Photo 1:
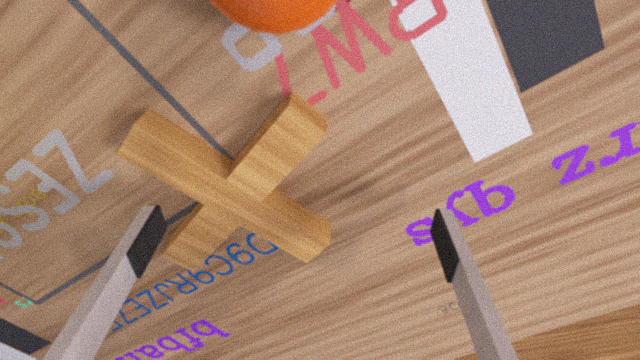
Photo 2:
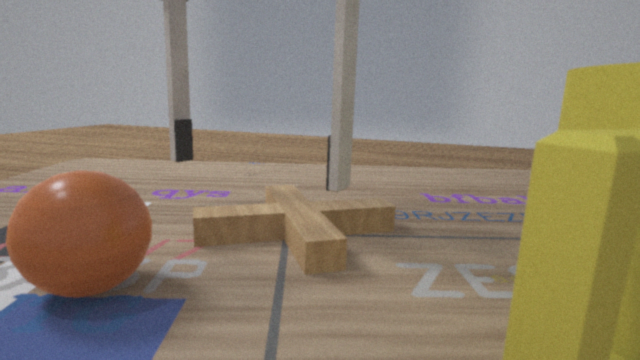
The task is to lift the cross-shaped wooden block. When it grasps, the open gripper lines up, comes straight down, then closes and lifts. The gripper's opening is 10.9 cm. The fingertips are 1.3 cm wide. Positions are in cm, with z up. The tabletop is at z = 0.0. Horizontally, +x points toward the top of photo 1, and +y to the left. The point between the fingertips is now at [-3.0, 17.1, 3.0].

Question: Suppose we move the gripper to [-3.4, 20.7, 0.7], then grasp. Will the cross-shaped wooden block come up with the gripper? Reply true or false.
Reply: true

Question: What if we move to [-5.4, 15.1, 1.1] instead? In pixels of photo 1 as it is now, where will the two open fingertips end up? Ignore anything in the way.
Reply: [230, 228] and [453, 231]

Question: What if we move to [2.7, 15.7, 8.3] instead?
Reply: [55, 178] and [634, 185]
